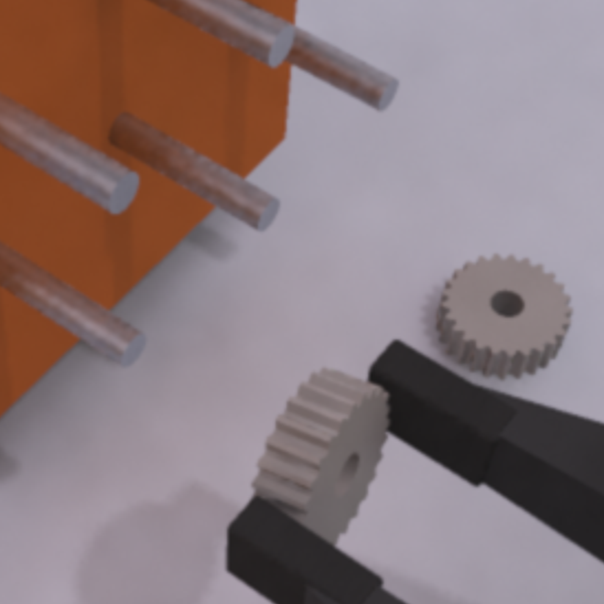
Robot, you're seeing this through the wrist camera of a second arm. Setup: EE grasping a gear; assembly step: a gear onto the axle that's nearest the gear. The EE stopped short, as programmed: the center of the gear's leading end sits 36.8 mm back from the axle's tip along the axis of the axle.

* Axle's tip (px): (134, 350)
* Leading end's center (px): (296, 454)
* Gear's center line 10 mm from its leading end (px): (346, 475)
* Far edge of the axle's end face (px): (140, 354)
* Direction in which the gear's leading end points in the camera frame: [-0.83, -0.38, 0.41]
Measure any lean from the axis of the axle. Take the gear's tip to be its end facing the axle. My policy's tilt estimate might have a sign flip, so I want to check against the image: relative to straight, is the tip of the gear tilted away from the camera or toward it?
The tip is tilted away from the camera.
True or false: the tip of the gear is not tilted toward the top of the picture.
True
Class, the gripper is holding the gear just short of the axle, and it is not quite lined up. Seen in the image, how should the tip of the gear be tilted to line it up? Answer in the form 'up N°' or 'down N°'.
up 10°
